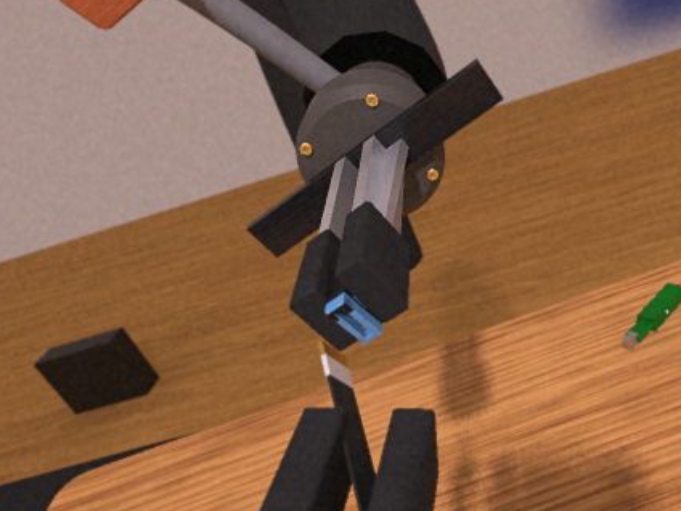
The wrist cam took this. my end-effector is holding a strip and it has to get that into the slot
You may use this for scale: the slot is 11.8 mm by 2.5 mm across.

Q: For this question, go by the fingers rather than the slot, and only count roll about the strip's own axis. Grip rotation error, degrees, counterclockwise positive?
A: +22°
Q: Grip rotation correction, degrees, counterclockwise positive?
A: -22°
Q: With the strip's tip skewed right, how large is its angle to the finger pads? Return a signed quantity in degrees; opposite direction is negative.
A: -22
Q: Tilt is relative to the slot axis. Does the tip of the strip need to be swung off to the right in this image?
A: Yes.
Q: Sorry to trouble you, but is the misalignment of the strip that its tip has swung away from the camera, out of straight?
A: No
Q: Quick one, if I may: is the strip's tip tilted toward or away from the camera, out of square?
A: Toward
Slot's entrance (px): (354, 324)
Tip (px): (332, 350)
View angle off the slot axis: 42 degrees
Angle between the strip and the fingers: 31 degrees
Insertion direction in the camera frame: [-0.17, -0.61, 0.77]
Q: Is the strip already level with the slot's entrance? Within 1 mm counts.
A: No
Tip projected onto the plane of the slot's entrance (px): (333, 322)
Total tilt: 16 degrees
